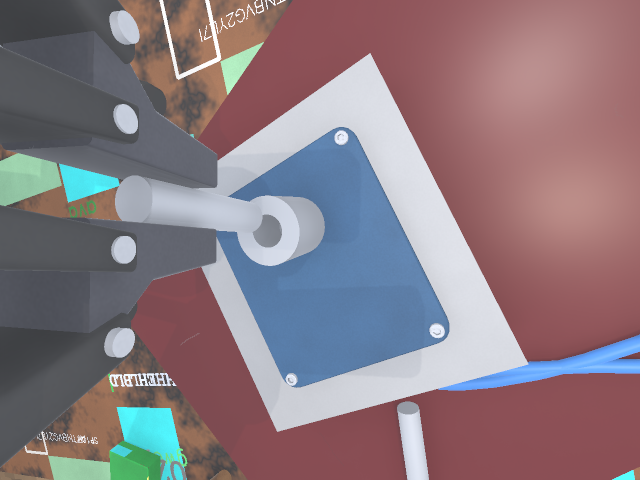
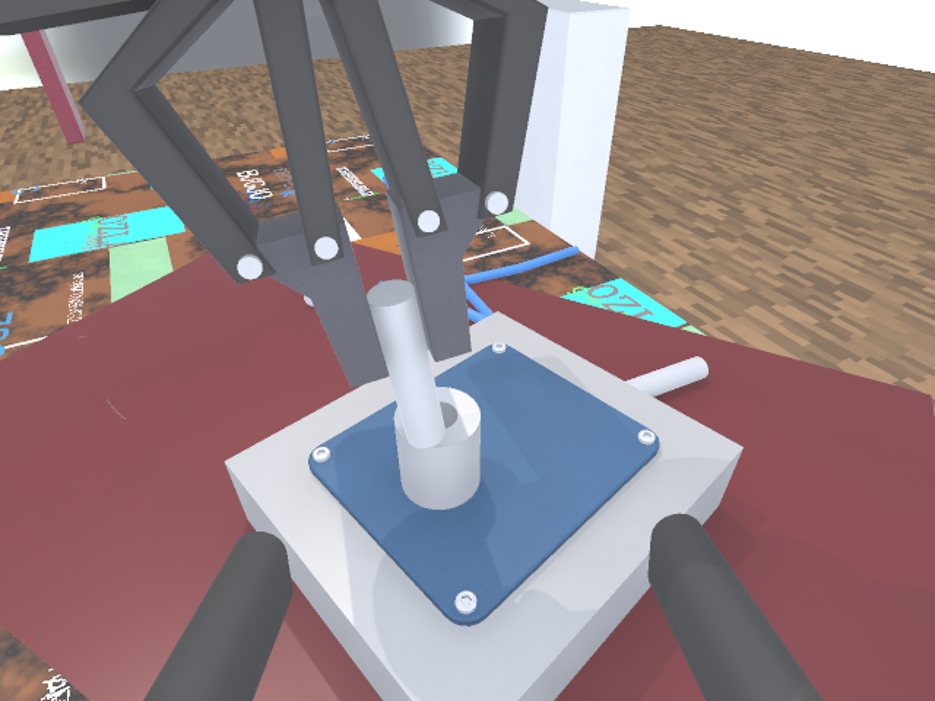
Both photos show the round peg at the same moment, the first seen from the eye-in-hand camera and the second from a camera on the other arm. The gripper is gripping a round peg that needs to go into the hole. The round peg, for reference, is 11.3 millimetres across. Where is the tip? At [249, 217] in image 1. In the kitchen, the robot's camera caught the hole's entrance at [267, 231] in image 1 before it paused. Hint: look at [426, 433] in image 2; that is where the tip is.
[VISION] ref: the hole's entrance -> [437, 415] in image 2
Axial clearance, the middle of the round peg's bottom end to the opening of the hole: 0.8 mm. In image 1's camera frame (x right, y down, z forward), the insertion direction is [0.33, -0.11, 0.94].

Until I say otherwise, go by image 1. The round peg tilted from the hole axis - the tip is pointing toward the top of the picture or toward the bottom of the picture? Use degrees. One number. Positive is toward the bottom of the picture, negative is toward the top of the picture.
6.9
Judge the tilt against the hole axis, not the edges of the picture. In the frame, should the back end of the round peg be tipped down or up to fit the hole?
down
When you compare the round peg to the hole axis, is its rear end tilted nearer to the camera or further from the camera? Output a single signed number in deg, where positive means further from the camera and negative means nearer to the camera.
-1.2
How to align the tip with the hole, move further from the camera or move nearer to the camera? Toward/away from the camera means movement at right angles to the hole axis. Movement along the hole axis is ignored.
Nearer
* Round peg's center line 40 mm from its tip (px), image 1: [162, 204]
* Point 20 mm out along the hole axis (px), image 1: [235, 236]
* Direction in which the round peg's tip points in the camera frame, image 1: [0.33, 0.01, 0.95]
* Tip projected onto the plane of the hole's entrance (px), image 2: [426, 435]
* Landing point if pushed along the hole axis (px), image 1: [250, 217]
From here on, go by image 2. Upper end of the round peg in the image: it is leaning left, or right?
left
